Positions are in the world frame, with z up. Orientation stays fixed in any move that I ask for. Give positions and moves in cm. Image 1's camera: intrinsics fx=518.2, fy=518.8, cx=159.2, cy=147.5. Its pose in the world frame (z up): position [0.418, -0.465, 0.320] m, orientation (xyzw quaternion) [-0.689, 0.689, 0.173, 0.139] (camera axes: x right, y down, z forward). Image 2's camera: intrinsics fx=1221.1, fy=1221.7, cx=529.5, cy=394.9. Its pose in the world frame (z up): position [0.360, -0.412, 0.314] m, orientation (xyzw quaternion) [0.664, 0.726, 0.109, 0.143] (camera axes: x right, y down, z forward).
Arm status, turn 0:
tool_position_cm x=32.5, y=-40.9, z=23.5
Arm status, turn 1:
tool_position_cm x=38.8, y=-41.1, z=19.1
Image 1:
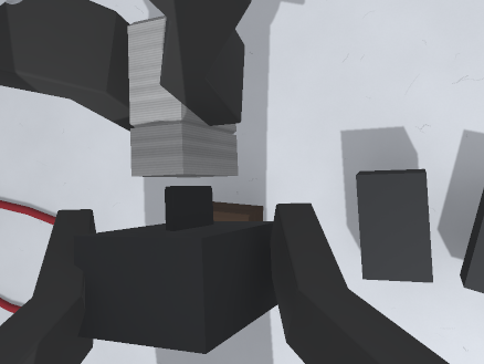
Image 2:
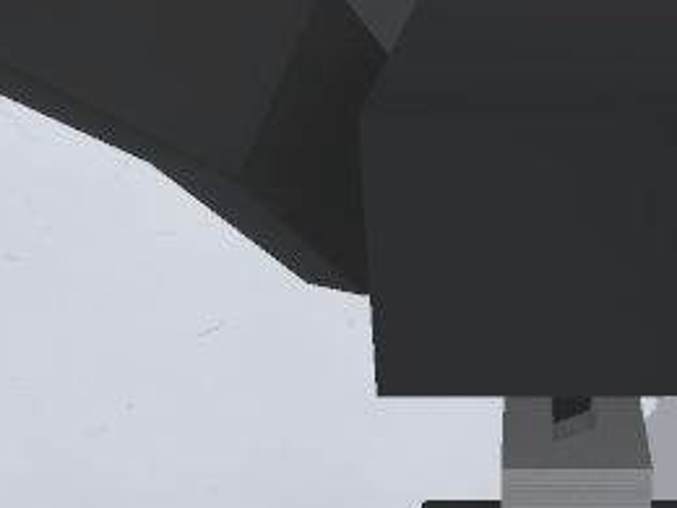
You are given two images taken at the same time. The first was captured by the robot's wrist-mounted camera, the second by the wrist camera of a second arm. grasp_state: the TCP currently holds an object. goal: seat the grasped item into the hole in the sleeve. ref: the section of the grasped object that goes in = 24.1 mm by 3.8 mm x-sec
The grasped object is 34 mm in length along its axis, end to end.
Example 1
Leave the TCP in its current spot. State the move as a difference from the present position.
x=0.0, y=0.0, z=0.0

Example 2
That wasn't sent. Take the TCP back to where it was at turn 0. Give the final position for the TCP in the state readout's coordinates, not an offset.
x=32.5, y=-40.9, z=23.5
